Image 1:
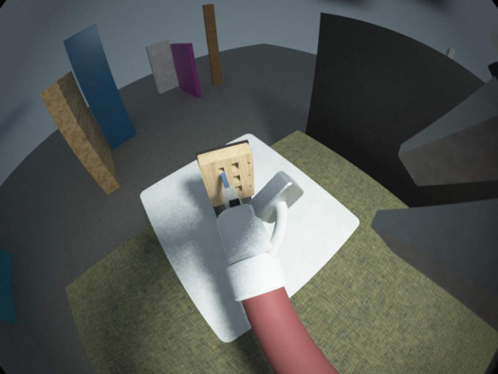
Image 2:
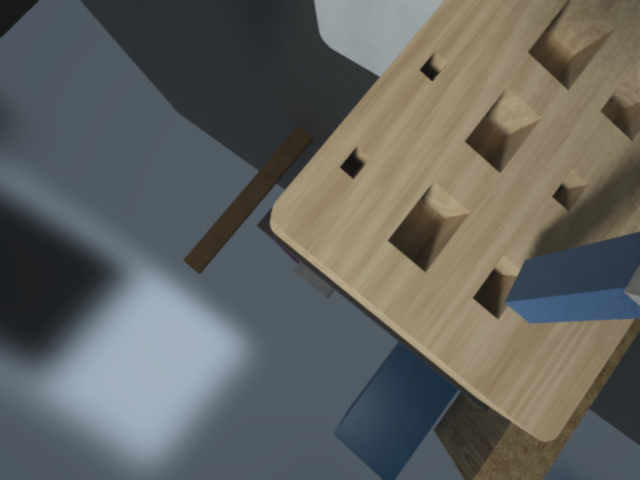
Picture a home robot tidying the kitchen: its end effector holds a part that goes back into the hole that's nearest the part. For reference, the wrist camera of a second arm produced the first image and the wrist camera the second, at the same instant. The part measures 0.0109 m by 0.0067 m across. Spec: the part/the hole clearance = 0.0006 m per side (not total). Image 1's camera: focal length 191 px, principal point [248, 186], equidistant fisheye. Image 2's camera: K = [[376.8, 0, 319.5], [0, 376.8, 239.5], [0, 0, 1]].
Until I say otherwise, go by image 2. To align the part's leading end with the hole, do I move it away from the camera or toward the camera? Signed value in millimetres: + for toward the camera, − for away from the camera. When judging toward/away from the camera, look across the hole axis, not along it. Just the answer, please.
0.0

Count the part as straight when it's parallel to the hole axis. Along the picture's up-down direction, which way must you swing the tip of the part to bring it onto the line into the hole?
Upward

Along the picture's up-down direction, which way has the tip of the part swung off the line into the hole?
Downward

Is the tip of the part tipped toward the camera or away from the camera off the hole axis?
toward

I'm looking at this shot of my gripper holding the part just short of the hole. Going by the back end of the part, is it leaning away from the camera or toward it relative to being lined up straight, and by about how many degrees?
Away from the camera, 6.4°
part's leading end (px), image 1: [222, 174]
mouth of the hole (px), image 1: [221, 170]
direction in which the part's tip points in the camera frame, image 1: [-0.33, -0.86, 0.38]
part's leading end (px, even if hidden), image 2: [524, 291]
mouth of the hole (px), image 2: [500, 287]
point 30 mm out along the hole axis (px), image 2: [630, 306]
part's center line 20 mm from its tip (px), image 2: [627, 275]
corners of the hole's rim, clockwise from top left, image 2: [503, 255], [528, 277], [498, 319], [472, 298]
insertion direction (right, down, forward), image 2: [-0.15, 0.03, 0.99]
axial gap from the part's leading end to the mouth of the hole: 7.9 mm
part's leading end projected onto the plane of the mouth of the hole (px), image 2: [500, 287]
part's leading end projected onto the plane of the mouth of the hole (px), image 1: [221, 170]

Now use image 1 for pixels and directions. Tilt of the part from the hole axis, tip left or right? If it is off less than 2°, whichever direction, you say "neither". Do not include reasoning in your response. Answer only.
neither

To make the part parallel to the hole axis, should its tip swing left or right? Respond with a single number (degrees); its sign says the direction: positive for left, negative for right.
-0.4
